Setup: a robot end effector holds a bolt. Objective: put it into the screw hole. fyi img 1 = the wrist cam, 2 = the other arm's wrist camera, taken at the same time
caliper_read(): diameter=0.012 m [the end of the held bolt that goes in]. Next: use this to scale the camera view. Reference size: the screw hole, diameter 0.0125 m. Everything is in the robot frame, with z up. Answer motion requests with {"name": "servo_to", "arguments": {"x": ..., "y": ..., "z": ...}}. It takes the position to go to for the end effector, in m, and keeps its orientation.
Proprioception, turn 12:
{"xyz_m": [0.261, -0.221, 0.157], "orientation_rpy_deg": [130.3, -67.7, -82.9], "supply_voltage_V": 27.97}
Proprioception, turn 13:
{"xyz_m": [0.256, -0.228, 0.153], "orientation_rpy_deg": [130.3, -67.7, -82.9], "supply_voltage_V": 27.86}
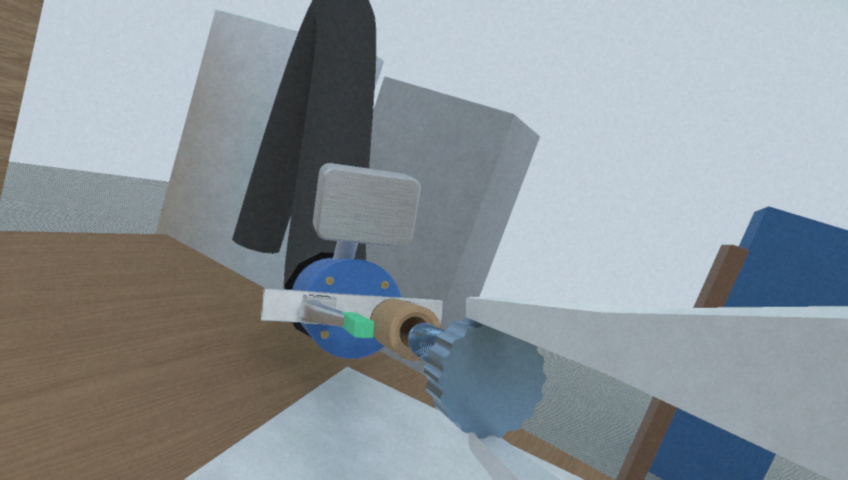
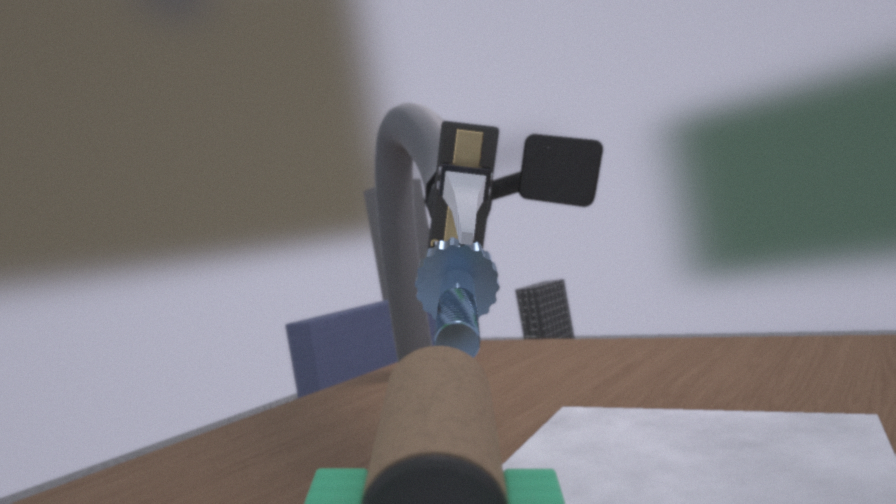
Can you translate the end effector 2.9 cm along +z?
{"name": "servo_to", "arguments": {"x": 0.256, "y": -0.228, "z": 0.182}}
